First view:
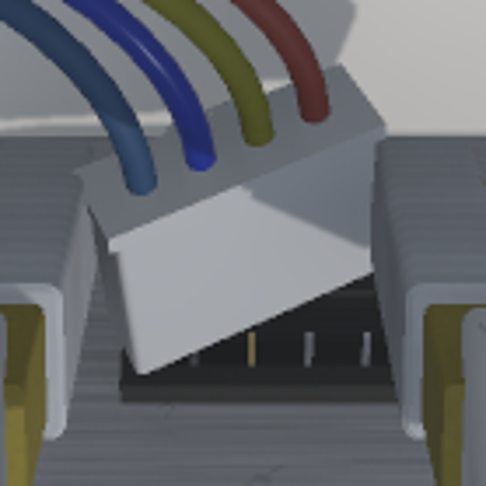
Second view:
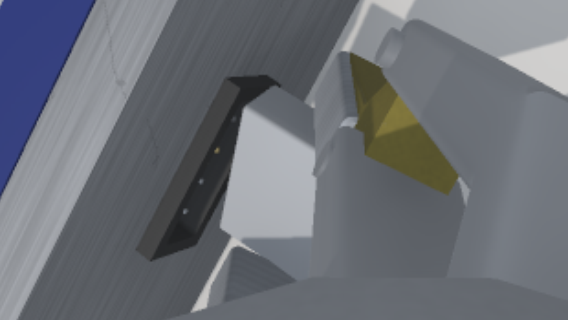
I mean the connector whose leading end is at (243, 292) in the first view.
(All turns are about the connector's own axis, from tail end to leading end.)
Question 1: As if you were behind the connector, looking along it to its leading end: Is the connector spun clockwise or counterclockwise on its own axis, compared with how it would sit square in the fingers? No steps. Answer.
Counterclockwise
